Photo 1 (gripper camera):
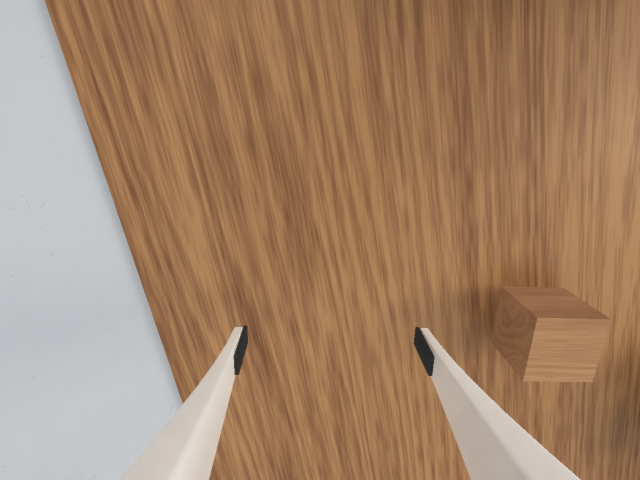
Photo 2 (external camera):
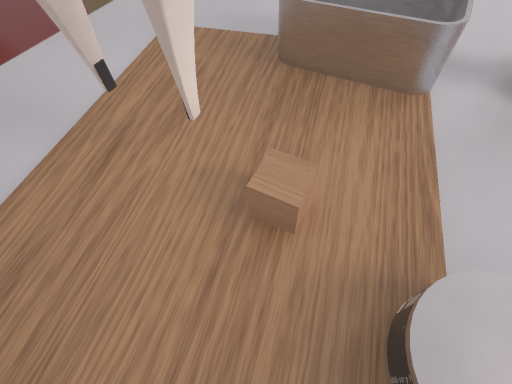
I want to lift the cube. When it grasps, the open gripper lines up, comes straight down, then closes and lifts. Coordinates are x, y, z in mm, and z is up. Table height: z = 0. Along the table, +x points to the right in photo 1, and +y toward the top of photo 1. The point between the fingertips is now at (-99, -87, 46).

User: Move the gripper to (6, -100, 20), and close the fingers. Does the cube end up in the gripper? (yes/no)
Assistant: yes

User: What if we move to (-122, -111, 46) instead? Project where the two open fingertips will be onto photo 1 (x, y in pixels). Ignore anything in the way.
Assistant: (199, 381) and (360, 381)

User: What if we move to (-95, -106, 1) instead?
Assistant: (269, 321) and (398, 322)
